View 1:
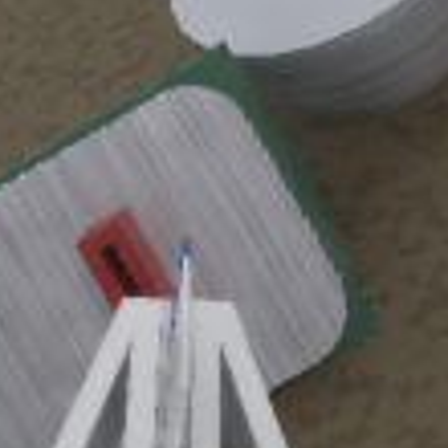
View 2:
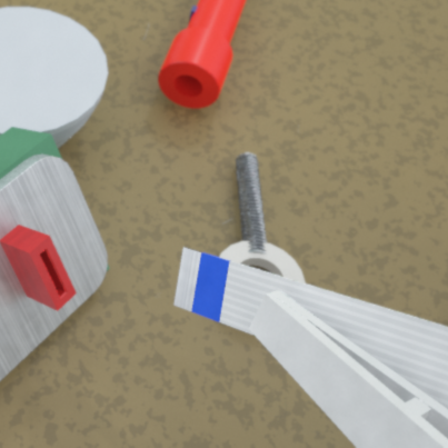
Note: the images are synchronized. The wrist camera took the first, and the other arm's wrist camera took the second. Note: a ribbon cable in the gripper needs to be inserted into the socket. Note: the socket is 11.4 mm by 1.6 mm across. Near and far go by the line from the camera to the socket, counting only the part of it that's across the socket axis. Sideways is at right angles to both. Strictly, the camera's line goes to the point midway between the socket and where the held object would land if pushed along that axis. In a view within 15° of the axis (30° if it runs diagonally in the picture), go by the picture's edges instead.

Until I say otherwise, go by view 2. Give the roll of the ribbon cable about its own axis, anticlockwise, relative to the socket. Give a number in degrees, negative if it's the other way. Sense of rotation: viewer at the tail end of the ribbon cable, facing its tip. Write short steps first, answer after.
Across its tip, its midline runs from (175, 304) to (184, 247)
Matched to the socket, that would run from (187, 297) to (172, 253)
So it's rolled about 39° clockwise
=> -39
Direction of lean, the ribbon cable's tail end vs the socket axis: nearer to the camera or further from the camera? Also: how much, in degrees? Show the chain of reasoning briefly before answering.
Tip at (180, 276)
30 mm back along its center line: (333, 328)
If it were straight, that would be at (327, 327)
The difference has a component of 5.8 px further from the camera
At about 3.46 px/mm, that's 5.8 / 3.46 = 1.7 mm
Its tail end leans asin(1.7 / 30) = 3° that way, so its tip points nearer to the camera
=> 3° further
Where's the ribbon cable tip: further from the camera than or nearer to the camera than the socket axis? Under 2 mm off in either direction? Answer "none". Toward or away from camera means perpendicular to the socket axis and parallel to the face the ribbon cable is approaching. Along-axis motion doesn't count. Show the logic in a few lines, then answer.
View 2: tip at (180, 276), socket at (53, 273)
View 1: tip at (179, 289), socket at (130, 291)
Let g be the gap along the axis, d the offset away from view 2's camera, and s the offset downward in view 2
s ≈ -8.2 mm
In view 2 it looks 21.4 mm out along the axis: 0.67 g + 0.74 d + 0.03 s = 21.4
In view 1 it looks 4.5 mm across the axis (right is positive): 1.0 d - 0.01 s = 4.5
Solving: g = 27.4 mm, d = 4.4 mm
=> further
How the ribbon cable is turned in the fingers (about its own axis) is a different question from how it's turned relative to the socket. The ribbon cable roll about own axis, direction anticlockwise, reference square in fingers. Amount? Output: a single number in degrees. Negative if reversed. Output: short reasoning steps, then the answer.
Across its tip, its midline runs from (175, 304) to (184, 247)
Square in the fingers, that would run from (177, 304) to (182, 247)
So it's rolled about 6° clockwise
=> -6
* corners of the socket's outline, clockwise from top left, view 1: (99, 251), (111, 245), (161, 331), (149, 338)
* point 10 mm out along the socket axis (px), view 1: (122, 310)
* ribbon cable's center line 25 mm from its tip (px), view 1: (177, 350)
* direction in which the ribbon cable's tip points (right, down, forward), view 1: [-0.01, 0.01, 1.00]
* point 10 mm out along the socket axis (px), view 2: (85, 287)
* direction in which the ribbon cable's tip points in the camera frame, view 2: [-0.66, -0.12, 0.74]
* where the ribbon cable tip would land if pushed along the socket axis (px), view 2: (82, 241)
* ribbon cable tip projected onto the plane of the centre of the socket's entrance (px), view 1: (194, 241)
